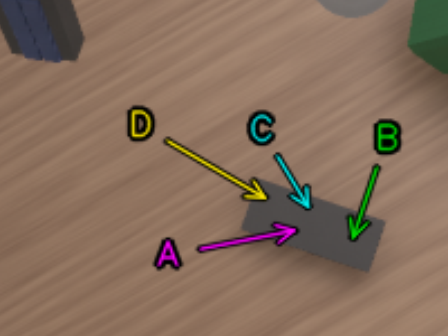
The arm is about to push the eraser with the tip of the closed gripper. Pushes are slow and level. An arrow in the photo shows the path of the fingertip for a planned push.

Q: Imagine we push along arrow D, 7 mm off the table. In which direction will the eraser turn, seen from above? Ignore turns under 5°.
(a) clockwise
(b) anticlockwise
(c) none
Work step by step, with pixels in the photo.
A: The push goes from (167, 141) to (264, 197).
In the photo, it goes mostly right.
The center of mass is at (314, 226).
The push's line passes through the center of mass.
Pushing right, through the center of mass, slides it with almost no turn.
Answer: c
